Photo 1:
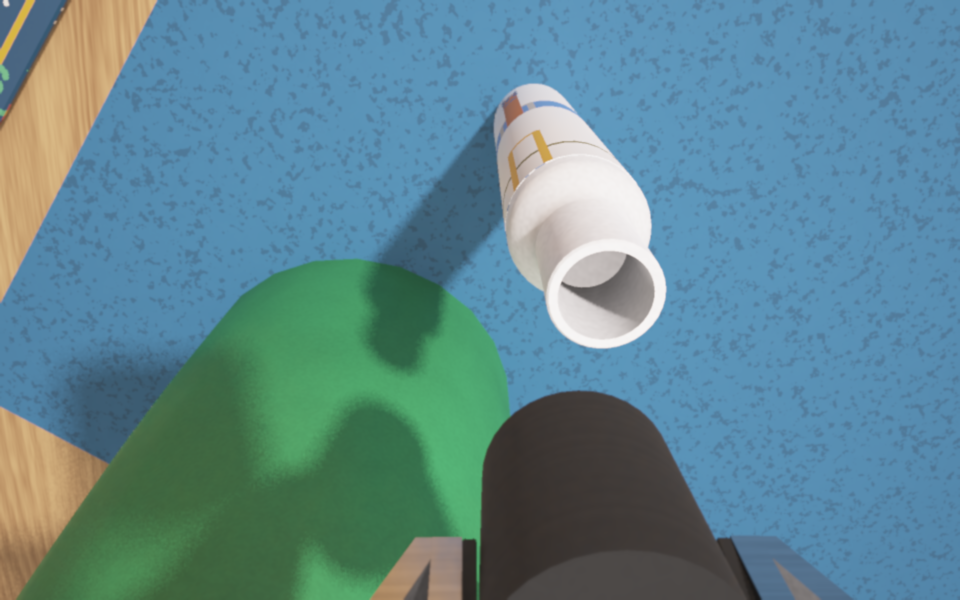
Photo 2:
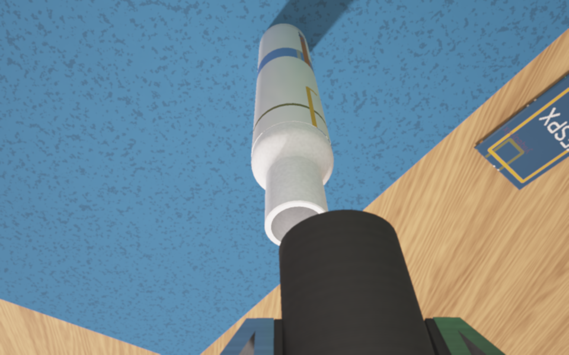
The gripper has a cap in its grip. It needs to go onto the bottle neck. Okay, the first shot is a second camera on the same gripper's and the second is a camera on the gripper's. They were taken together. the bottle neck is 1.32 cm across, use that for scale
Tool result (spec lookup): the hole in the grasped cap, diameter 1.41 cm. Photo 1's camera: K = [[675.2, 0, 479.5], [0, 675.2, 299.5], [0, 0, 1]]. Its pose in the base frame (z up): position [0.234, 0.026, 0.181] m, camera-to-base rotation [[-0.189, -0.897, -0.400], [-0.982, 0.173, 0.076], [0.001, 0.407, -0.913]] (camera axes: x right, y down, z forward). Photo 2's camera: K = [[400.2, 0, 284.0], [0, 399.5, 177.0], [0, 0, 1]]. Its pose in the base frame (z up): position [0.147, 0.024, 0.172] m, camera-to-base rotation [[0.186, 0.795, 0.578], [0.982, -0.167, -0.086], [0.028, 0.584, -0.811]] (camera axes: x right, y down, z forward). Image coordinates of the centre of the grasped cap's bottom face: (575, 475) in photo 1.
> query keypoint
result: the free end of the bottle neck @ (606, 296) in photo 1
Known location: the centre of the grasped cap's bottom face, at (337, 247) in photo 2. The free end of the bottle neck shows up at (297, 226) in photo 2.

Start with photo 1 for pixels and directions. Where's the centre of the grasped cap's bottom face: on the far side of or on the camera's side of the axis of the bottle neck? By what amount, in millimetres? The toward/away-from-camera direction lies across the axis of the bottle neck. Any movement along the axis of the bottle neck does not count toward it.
9.1 mm to the far side
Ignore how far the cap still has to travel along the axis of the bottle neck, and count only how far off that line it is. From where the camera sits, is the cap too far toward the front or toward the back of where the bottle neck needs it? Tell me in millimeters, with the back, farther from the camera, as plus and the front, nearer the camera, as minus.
+9.1 mm
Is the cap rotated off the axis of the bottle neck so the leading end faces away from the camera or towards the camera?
Away
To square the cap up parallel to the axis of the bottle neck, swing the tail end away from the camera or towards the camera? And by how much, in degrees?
8° away
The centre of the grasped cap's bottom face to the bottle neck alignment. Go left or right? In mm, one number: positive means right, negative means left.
8.1
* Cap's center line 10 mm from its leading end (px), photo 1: (590, 541)
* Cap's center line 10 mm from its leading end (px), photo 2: (348, 308)
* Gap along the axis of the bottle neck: 16.8 mm
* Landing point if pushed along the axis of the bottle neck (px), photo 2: (325, 181)
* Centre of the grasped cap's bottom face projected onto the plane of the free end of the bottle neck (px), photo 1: (557, 383)
